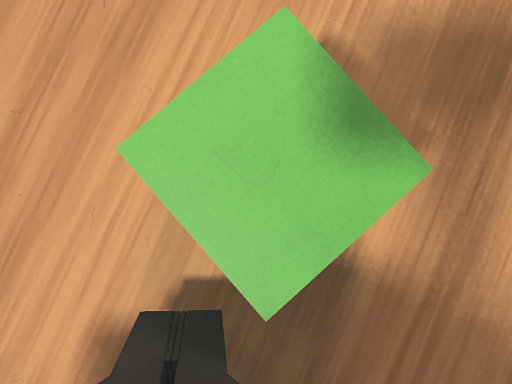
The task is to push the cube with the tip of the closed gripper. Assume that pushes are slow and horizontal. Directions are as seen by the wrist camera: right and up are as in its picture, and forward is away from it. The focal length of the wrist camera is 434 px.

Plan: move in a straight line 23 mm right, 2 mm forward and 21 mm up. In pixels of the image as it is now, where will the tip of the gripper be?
(270, 263)

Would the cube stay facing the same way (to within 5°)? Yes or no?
No
